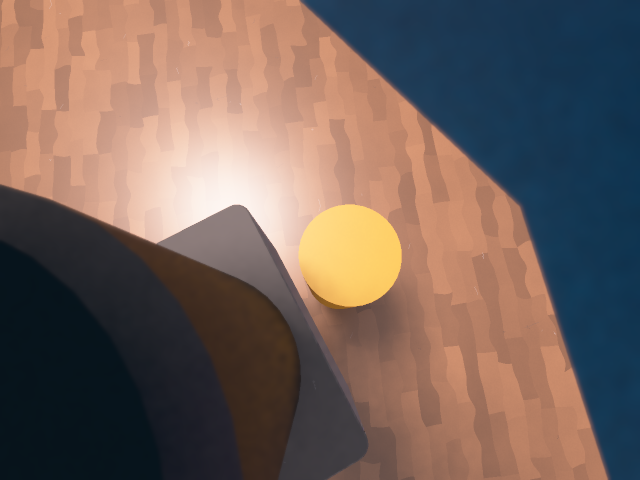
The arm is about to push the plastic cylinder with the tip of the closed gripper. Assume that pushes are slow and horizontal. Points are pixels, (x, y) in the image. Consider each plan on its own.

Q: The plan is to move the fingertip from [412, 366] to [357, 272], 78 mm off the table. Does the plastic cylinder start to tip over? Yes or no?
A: Yes

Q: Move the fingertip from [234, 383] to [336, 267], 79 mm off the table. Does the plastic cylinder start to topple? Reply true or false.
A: true
